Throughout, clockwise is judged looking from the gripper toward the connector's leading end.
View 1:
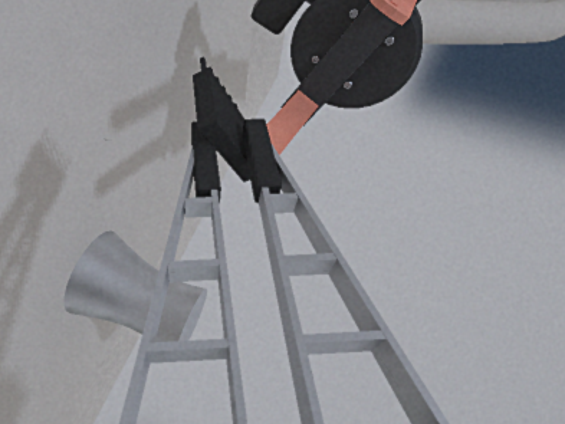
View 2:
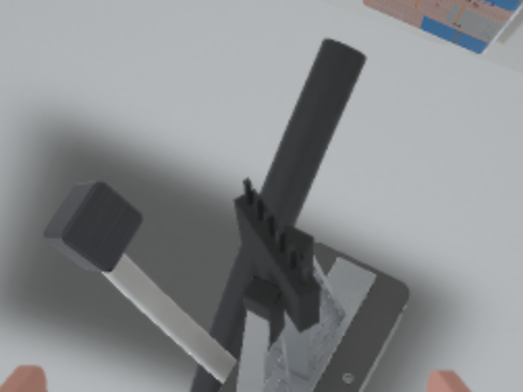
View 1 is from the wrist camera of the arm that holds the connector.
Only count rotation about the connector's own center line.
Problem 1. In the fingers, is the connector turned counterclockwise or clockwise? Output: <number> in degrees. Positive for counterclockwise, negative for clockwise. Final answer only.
+30.2
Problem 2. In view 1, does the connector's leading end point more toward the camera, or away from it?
away
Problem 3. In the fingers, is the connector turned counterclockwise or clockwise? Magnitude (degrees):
counterclockwise, 30.2 degrees
